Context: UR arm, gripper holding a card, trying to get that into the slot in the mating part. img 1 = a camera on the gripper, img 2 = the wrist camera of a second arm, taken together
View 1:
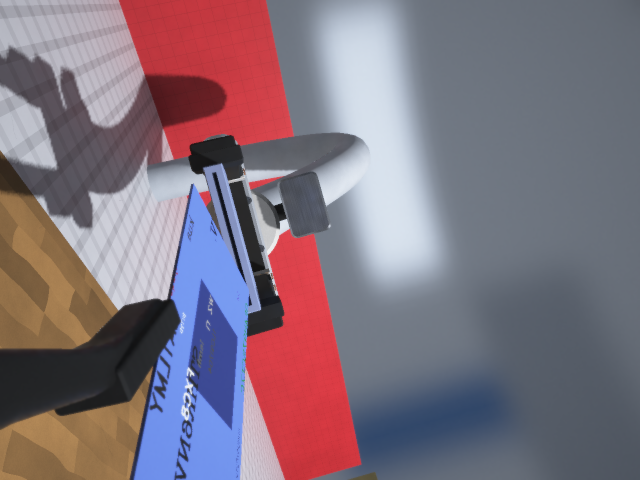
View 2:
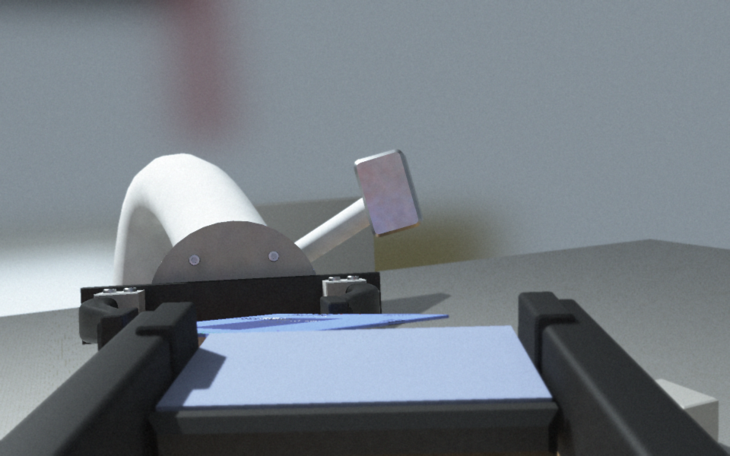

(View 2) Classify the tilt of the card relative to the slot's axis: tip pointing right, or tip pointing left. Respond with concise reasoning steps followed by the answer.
Tip at (365, 326)
50 mm back along its center line: (259, 323)
If it were straight, that would be at (369, 274)
The difference has a component of 103.0 px left
At about 3.41 px/mm, that's 103.0 / 3.41 = 30.2 mm
Its back end leans asin(30.2 / 50) = 37° that way, so its tip points right
=> right

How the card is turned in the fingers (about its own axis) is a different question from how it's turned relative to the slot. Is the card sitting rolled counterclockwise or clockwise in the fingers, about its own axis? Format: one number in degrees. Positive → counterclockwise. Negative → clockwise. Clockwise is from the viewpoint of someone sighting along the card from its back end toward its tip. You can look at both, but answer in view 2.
-1

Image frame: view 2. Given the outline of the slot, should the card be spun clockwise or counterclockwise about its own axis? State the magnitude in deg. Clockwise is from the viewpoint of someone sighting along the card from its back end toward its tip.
clockwise, 3°

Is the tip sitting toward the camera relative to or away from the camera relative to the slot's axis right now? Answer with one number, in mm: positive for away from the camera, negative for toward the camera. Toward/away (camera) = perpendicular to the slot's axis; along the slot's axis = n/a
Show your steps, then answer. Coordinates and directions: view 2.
Tip at (365, 326), slot at (360, 346)
Gap along the axis ≈ 20.5 mm
Pushed straight in, it lands at (363, 357)
Its miss has a component of 10.9 px away from the camera
Scale that way ≈ 4.69 px/mm
Offset = 10.9 / 4.69 = 2.3 mm
=> 2.3

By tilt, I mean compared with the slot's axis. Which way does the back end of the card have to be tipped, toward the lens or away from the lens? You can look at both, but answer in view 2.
Toward the lens

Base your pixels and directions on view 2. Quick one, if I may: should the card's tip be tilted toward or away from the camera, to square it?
Away
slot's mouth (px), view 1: (232, 239)
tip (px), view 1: (223, 242)
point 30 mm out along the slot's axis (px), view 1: (229, 244)
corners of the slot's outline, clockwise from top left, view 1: (212, 174), (216, 173), (251, 303), (247, 304)
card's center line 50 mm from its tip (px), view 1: (209, 371)
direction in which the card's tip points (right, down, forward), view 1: [-0.07, -0.70, 0.71]
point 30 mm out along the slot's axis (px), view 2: (364, 304)
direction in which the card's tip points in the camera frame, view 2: [0.61, -0.09, -0.78]
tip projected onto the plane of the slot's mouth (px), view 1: (226, 240)

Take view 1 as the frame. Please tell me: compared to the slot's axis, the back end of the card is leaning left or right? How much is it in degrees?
left, 3°

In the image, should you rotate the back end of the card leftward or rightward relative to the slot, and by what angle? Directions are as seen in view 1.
Rightward, 3°

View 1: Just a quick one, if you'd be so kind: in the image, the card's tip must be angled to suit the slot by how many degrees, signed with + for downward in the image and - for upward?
+42°

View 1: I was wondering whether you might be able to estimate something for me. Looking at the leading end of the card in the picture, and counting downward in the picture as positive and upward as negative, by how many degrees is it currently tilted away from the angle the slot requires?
-42°
